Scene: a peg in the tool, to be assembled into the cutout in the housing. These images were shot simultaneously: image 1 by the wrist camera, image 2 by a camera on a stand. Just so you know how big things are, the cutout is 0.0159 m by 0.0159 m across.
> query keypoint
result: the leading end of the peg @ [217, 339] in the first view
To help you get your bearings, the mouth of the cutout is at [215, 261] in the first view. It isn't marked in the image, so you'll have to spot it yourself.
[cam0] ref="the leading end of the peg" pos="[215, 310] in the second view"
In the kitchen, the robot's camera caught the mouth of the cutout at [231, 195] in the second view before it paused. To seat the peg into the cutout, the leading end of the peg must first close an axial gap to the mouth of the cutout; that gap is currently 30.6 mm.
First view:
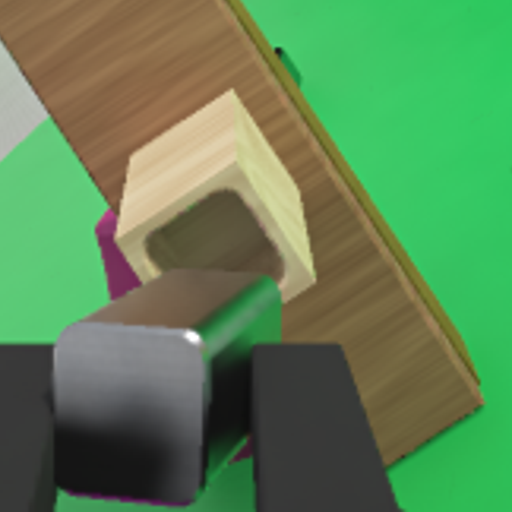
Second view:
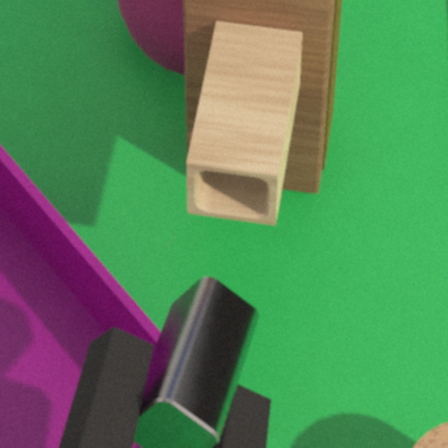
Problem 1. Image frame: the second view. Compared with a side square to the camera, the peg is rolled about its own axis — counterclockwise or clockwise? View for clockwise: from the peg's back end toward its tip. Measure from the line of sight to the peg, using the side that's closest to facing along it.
clockwise
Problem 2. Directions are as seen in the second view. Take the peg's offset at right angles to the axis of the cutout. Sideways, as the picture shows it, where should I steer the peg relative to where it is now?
Further left
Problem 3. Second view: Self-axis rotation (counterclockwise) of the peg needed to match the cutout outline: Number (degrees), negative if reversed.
33
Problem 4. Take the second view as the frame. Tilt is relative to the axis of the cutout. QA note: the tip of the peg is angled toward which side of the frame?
Right
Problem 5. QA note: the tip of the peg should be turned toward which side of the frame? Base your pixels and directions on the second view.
Left
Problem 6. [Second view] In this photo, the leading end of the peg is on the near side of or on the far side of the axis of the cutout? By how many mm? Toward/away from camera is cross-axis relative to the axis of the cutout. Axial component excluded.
1.6 mm to the near side
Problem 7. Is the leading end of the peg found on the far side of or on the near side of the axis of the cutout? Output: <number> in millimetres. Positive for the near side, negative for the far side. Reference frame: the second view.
1.6
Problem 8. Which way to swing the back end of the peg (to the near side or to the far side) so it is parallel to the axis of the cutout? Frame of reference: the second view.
far side
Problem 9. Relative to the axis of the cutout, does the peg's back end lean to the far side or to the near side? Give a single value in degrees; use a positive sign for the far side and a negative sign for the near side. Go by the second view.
-17
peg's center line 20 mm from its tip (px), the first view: [174, 374]
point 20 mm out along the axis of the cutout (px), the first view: [215, 319]
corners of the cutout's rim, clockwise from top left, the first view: [137, 245], [231, 183], [293, 277], [199, 339]
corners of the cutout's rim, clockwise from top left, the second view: [196, 170], [267, 180], [266, 218], [197, 209]
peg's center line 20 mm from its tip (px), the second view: [192, 375]
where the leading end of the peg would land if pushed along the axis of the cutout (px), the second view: [237, 192]
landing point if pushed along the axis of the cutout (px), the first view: [217, 247]
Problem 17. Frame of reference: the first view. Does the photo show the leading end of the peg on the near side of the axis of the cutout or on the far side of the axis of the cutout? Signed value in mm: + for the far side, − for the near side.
-2.0
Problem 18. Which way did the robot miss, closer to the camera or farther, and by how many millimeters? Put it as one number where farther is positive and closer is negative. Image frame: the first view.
-2.0 mm
